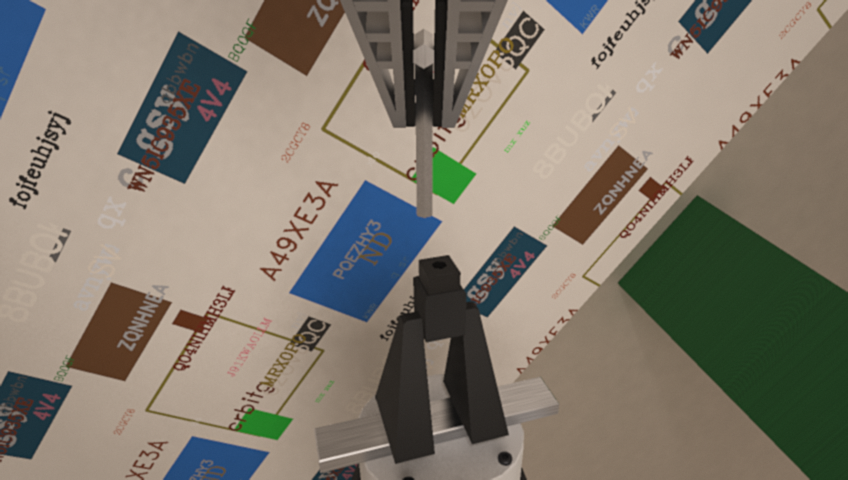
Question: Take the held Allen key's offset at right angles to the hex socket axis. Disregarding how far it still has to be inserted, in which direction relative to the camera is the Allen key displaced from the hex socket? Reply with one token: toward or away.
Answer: toward
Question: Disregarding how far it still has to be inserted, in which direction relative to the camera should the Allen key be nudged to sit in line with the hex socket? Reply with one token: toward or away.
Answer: away
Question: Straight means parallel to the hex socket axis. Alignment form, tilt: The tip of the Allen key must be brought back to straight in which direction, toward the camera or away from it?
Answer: The tip must be brought back 2° toward the camera.
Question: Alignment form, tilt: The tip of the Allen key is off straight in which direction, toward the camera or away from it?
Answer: The tip is off straight by 2° away from the camera.
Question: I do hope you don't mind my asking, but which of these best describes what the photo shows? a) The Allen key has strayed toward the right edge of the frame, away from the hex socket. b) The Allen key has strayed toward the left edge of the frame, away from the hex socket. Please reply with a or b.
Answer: b
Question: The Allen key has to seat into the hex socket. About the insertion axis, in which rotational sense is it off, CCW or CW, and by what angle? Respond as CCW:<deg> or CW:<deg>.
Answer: CW:16
